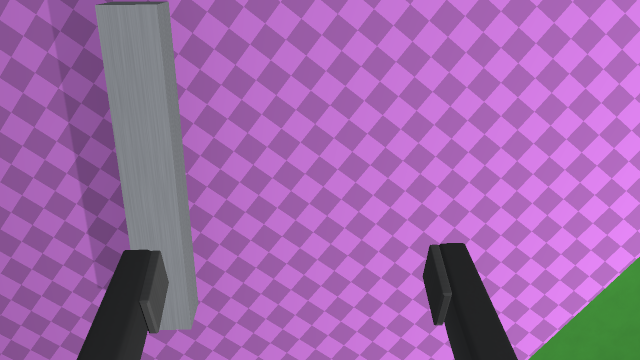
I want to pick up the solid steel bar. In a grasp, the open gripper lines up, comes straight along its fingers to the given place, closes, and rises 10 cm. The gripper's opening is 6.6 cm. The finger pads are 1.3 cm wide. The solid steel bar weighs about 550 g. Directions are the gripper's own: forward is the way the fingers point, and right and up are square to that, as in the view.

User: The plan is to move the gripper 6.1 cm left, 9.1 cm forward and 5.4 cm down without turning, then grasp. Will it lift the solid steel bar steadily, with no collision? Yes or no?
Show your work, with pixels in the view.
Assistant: Open fingertips: [81, 186] and [233, 183]
Their height above the table: 1.3 cm
Way in: clear.
The fingers overlap it by 1.1 cm from their tips.
Width at the pads: 2.2 cm
Once gripped, the pads press on it head-on.
Weight: about 550 g
Center of mass: [154, 177]
The pads can hold that.
Answer: Yes

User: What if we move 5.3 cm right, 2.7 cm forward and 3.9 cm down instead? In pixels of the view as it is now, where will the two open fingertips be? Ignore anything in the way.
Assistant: [356, 275] and [546, 270]

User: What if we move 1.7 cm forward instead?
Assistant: [175, 218] and [414, 213]

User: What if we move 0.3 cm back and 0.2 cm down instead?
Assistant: [164, 279] and [426, 273]

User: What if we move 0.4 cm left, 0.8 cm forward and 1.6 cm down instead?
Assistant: [166, 281] and [399, 276]
